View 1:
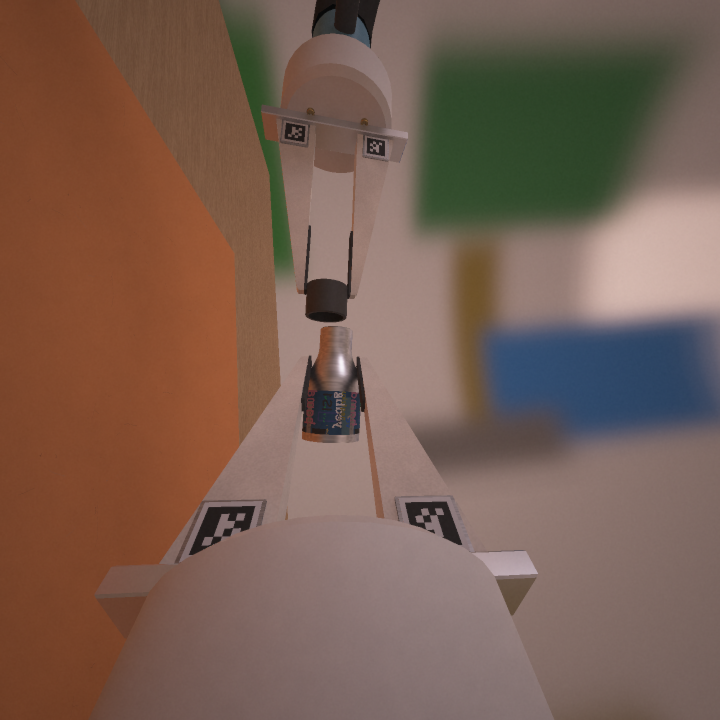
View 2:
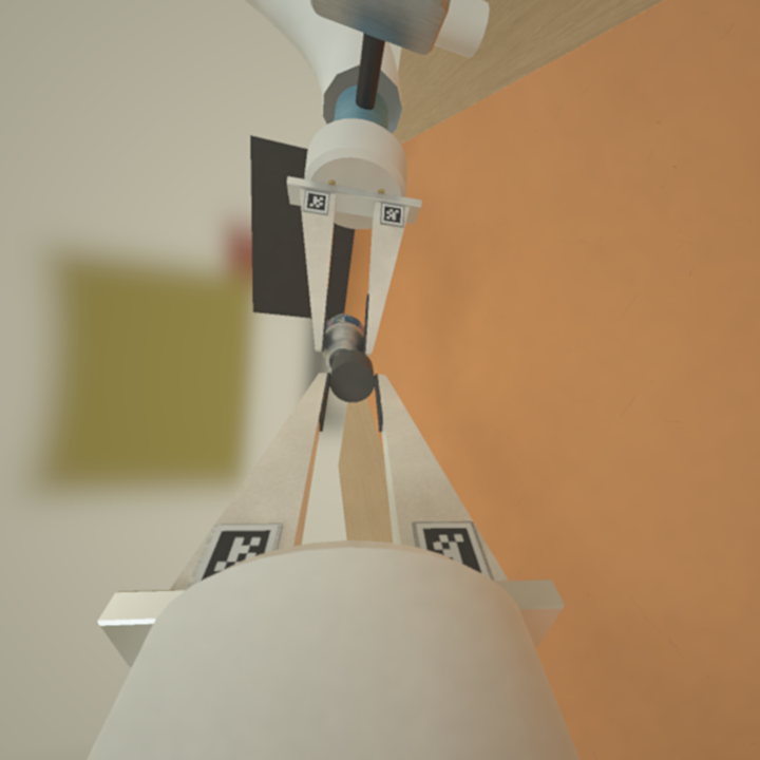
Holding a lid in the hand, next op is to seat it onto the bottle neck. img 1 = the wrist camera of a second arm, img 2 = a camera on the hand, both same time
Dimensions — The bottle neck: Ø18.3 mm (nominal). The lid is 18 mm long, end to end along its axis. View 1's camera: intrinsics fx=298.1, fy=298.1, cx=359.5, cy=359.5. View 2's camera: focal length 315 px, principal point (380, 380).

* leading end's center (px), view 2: (352, 369)
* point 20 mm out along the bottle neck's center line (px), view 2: (340, 375)
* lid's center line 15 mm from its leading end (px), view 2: (352, 380)
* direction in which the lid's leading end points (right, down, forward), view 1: [-0.03, 0.99, -0.14]
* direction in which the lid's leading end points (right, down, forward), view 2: [-0.08, -0.42, 0.90]
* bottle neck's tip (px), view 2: (341, 362)
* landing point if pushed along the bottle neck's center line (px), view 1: (325, 329)
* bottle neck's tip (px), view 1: (336, 329)
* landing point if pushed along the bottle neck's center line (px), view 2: (352, 364)
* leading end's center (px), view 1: (326, 317)
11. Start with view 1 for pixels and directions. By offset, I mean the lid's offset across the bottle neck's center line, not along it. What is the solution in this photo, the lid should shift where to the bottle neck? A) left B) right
B
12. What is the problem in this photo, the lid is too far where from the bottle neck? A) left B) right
A
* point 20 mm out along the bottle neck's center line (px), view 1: (338, 296)
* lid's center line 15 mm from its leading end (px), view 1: (327, 292)
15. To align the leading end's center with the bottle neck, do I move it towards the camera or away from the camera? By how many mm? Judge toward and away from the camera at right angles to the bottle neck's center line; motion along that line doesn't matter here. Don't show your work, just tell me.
towards, 1.0 mm
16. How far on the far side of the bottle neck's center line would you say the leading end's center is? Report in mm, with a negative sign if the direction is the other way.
+1.0
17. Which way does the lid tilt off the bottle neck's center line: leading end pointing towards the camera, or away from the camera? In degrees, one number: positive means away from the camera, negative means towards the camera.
-1
